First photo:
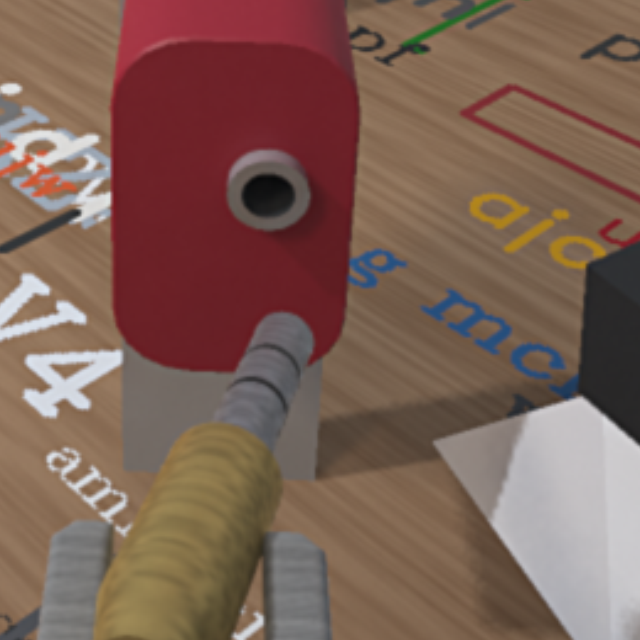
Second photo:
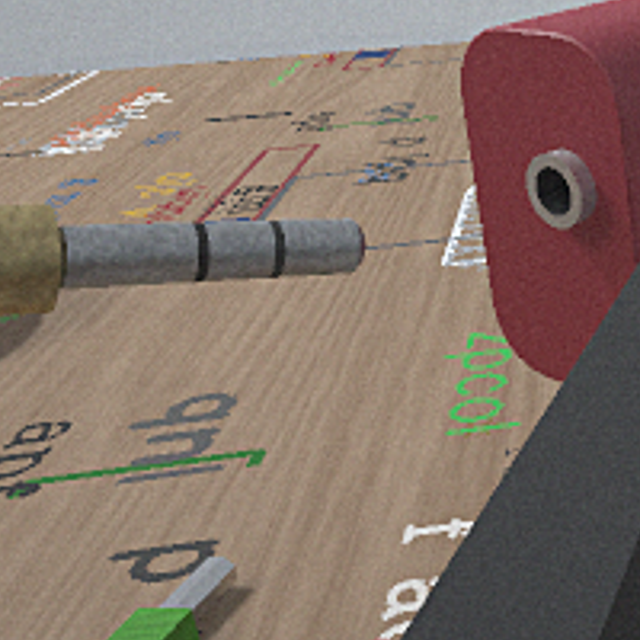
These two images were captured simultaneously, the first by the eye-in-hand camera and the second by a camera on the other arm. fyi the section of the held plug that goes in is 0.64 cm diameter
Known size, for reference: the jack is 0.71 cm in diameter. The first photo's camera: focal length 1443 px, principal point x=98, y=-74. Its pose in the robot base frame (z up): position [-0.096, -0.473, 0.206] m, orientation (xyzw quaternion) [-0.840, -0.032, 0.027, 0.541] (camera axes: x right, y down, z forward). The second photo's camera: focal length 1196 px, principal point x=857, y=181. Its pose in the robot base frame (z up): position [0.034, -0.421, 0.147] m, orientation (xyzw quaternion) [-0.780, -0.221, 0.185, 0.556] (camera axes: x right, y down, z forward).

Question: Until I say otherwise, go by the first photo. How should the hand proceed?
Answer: Swing the held plug's back end 12.0° to the right and 15.5° further from the camera, pivoting on its tip. Move the held plug 0.001 m to the left and 0.003 m further from the camera. Then push it straight in.
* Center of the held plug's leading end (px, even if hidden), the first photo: x=286, y=335
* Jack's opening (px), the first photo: x=268, y=195
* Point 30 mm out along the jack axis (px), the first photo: x=274, y=353
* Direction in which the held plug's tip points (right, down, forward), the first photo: [0.31, -0.16, 0.94]
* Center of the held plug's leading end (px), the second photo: x=358, y=245
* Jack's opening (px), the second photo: x=553, y=191
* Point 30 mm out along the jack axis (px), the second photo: x=361, y=266
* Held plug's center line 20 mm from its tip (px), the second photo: x=163, y=253
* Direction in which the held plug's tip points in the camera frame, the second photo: [0.72, 0.00, 0.69]
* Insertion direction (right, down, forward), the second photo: [0.55, -0.28, 0.78]
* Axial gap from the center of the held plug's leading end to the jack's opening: 0.031 m
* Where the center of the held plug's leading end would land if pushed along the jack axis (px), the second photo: x=556, y=171
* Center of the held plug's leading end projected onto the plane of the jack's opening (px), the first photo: x=277, y=176
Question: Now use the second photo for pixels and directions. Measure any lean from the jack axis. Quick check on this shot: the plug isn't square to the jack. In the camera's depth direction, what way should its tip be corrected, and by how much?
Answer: Away from the camera, 7.2°
